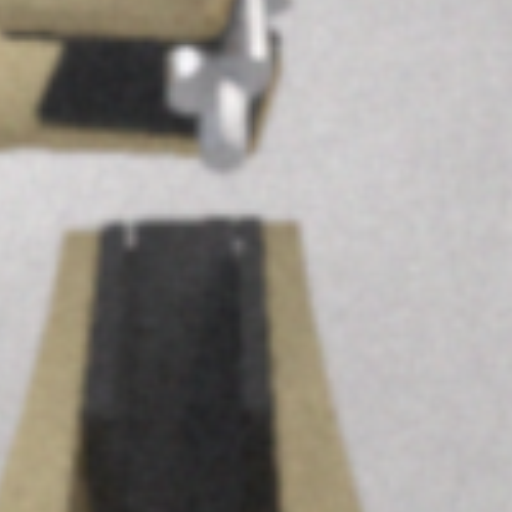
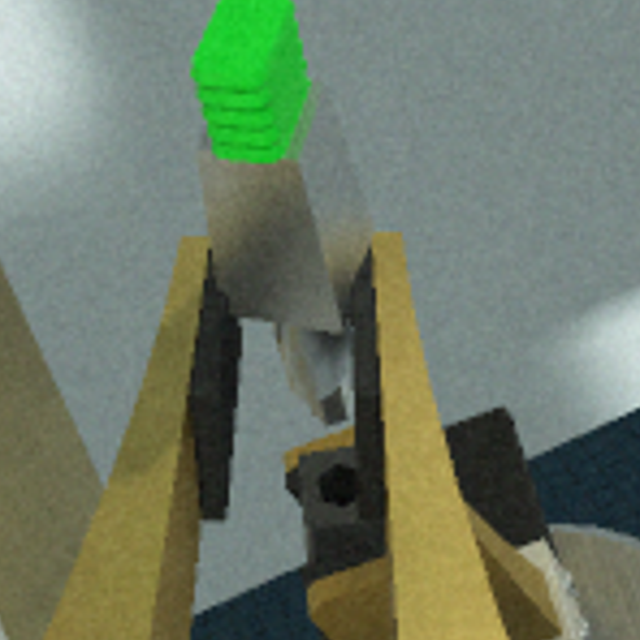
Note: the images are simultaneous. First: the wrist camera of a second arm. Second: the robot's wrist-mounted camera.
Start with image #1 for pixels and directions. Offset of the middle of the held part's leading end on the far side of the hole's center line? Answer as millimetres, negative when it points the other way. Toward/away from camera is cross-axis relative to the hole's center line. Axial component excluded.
0

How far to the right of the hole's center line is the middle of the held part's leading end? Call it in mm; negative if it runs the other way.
4

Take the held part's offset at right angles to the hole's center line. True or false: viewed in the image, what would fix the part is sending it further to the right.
False

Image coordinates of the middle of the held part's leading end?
(223, 159)

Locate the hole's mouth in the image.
(185, 246)

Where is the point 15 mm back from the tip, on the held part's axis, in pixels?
(219, 57)

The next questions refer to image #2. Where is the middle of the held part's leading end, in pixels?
(332, 408)

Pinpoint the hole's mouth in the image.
(340, 485)

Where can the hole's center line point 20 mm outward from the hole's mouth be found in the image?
(335, 388)

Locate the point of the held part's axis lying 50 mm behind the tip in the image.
(261, 112)

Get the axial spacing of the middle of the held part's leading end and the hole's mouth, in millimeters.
10 mm

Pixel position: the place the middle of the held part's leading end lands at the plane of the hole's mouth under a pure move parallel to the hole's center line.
(335, 454)

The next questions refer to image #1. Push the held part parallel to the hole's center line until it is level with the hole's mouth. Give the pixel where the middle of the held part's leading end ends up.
(227, 243)
